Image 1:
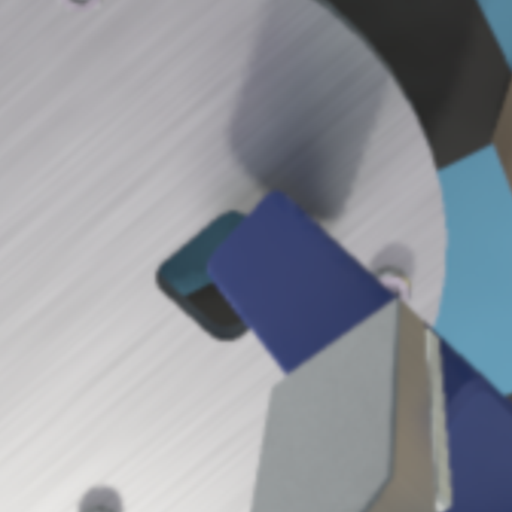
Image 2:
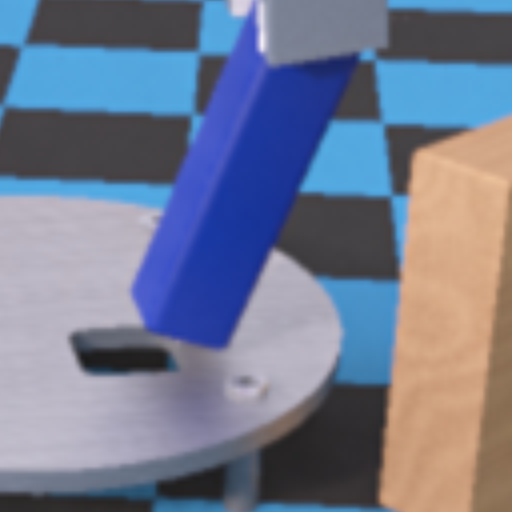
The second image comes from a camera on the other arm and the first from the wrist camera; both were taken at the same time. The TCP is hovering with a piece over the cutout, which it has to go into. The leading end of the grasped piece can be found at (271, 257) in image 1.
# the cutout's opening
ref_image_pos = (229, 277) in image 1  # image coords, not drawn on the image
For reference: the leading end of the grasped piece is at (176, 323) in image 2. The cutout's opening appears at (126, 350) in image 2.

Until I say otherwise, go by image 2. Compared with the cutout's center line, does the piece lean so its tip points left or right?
left
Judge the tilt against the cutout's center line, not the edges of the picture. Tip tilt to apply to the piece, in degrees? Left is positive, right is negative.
-20°
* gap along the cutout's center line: 0.39 cm
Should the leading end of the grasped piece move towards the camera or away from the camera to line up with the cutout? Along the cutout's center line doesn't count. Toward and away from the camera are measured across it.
towards
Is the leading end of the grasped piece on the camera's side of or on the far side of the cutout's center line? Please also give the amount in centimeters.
far side, 0.19 cm
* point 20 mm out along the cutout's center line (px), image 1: (230, 372)
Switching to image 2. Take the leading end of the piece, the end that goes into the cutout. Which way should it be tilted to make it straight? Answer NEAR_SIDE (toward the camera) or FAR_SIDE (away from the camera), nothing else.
FAR_SIDE
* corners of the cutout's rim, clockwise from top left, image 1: (145, 276), (234, 201), (313, 277), (225, 350)
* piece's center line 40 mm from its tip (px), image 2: (282, 83)
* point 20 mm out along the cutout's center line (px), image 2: (130, 227)
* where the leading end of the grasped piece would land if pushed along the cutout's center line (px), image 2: (175, 346)
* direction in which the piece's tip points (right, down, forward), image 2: [-0.37, 0.82, 0.43]
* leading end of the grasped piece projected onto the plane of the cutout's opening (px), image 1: (271, 241)
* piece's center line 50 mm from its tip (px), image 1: (427, 426)
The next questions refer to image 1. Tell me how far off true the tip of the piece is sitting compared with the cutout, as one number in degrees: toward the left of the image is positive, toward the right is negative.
16°
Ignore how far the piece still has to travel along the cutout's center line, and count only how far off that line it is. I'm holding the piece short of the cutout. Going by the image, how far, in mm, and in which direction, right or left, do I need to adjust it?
5.7 mm, left
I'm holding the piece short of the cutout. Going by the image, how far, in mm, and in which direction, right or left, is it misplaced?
5.7 mm, right
